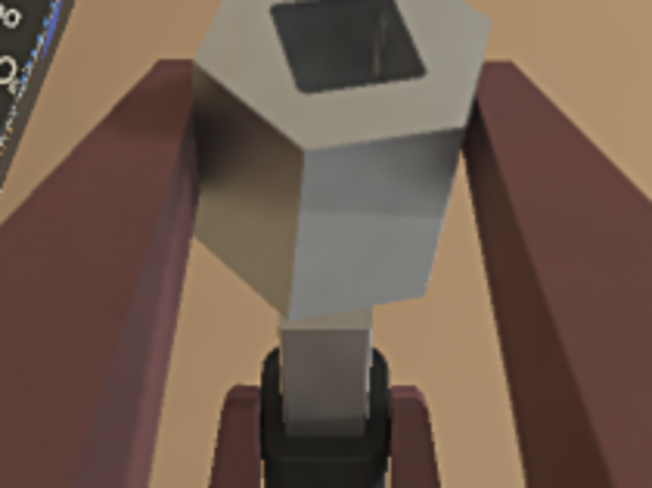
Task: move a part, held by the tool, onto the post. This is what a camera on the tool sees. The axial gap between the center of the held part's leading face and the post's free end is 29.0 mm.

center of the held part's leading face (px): (324, 215)
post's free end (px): (325, 288)
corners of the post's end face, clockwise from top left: (280, 249), (371, 249), (372, 330), (277, 329)
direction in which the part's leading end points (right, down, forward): [-0.07, 0.67, 0.74]
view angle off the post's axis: 31°
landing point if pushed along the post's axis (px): (324, 340)
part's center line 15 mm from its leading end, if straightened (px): (325, 134)

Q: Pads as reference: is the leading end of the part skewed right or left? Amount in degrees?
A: 4° left

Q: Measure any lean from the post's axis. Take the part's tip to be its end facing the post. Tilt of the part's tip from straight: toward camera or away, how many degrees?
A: Toward, 4°

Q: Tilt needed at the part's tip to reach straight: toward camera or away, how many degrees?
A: Away, 4°

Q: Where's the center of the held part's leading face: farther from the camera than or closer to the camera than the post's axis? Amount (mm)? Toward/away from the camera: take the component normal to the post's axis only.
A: 8 mm closer

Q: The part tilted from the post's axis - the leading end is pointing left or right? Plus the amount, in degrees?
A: 4° left

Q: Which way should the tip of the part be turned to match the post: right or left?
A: Right

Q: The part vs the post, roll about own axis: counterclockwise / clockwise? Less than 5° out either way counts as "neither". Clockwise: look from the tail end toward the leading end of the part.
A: counterclockwise

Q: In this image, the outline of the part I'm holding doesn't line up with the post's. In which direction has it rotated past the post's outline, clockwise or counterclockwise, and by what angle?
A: Counterclockwise, 15°.
